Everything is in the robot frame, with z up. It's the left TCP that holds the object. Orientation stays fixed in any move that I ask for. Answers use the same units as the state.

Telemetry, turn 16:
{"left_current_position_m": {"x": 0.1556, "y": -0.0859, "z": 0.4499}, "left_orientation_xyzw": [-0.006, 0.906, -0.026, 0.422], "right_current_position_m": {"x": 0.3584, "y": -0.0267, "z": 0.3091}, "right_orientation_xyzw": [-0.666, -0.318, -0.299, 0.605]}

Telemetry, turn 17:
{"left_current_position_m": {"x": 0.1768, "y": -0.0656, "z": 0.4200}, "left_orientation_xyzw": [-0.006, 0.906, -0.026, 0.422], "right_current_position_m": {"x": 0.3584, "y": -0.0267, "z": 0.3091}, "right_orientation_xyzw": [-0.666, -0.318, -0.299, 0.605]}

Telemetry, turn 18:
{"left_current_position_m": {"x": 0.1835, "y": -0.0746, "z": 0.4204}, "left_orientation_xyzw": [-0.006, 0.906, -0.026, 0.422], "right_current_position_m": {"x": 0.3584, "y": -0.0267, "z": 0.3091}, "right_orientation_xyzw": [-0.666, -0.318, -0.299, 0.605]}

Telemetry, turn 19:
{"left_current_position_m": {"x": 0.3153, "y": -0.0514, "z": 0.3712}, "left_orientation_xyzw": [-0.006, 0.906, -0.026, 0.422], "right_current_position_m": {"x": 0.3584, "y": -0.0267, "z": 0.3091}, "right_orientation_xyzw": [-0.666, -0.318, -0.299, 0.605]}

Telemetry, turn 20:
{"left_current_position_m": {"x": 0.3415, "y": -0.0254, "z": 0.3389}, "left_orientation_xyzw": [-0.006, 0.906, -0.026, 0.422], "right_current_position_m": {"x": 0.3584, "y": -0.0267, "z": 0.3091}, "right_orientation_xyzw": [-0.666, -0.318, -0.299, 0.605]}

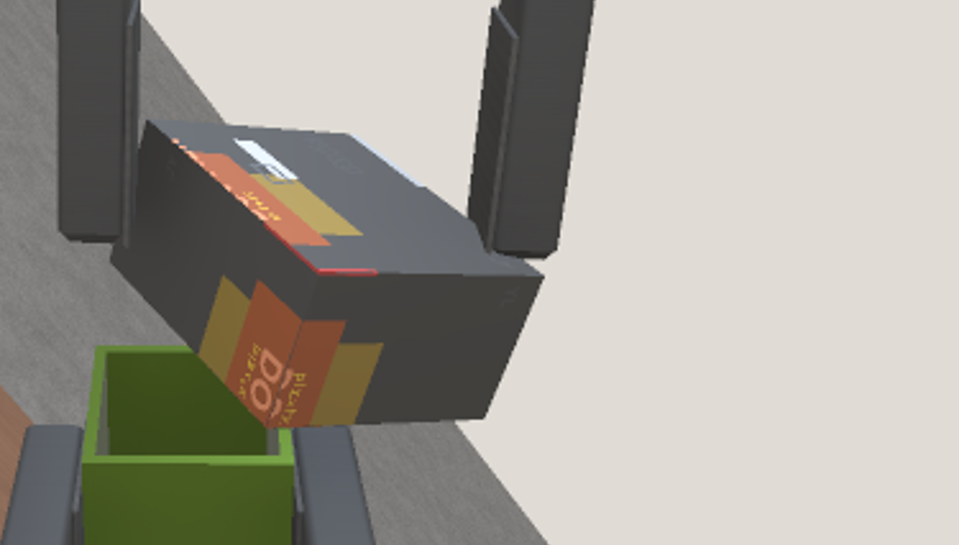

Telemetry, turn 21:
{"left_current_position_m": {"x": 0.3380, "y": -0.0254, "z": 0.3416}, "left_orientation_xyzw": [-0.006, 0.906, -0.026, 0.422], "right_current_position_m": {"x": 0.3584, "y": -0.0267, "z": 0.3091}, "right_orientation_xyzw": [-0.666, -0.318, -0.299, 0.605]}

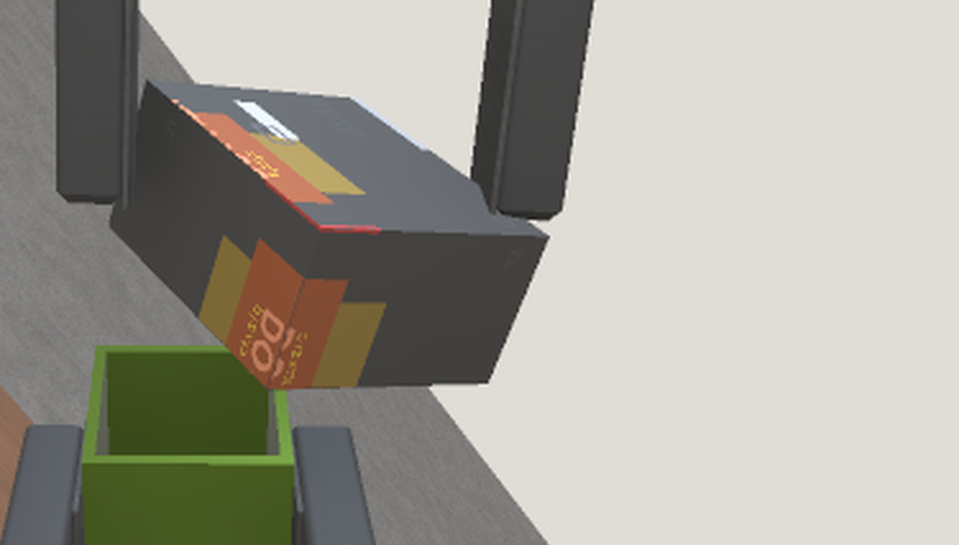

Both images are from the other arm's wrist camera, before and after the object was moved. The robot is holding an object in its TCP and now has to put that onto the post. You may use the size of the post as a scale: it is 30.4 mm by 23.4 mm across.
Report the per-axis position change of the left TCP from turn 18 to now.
{"x": 0.1545, "y": 0.0492, "z": -0.0788}
